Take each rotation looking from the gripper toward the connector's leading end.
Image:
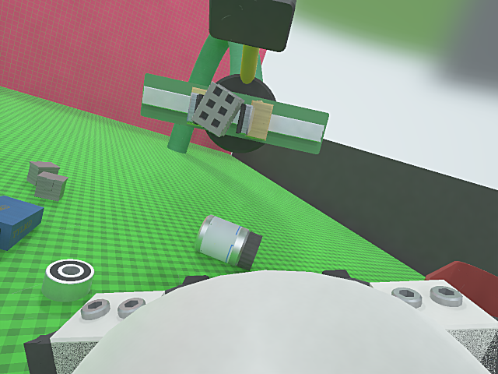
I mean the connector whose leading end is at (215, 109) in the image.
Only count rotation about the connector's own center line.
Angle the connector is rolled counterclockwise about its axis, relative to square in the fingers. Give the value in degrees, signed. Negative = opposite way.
+20
